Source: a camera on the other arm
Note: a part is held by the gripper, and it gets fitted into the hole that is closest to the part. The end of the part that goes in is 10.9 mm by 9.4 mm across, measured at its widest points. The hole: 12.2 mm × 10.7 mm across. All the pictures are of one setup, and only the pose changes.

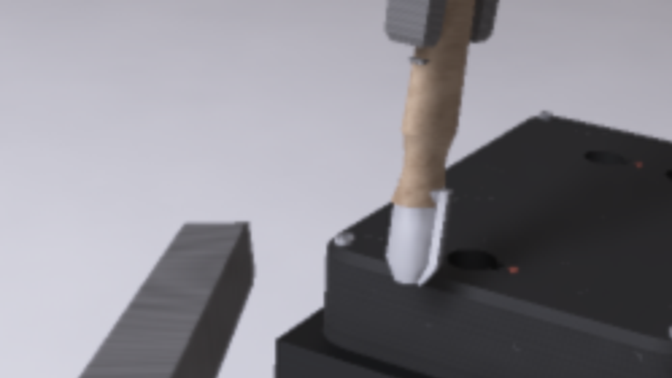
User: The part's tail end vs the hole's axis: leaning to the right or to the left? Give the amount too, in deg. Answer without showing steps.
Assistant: Right, 4.6°
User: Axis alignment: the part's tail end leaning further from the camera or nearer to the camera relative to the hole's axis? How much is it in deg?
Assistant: Further, 7.9°
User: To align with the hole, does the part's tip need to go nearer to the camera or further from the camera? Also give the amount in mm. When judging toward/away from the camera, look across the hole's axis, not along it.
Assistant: Further, 17.1 mm
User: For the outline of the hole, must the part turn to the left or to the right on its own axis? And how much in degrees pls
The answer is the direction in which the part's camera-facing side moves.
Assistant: Left, 0.6°

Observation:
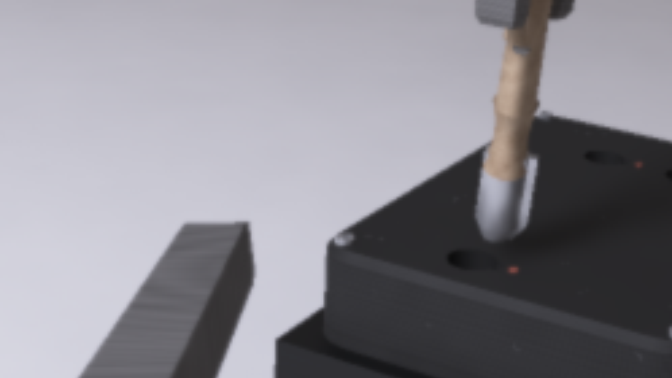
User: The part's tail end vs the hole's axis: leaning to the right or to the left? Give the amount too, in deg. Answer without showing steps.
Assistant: Right, 3.6°
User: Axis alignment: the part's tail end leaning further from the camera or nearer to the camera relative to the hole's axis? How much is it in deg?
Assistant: Nearer, 2.9°
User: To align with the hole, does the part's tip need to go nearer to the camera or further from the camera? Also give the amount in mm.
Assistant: Nearer, 1.2 mm
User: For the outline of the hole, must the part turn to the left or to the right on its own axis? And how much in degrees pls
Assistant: Left, 18.0°

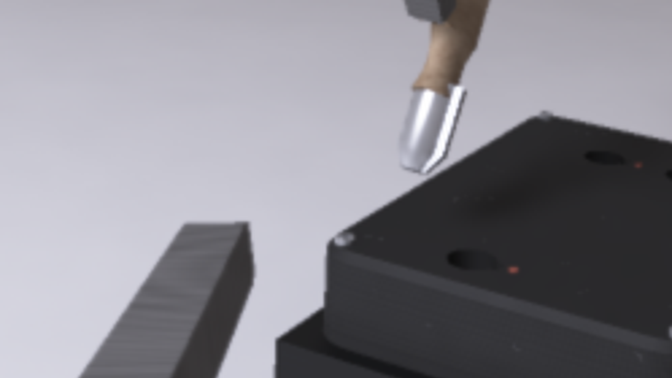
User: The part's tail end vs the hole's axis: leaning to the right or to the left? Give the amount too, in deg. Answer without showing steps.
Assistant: Right, 12.9°
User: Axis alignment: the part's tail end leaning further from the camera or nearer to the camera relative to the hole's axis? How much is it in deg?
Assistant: Further, 28.9°
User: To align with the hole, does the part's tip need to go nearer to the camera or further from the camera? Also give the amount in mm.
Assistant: Nearer, 7.7 mm
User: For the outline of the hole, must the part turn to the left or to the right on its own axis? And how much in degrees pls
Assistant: Right, 0.6°
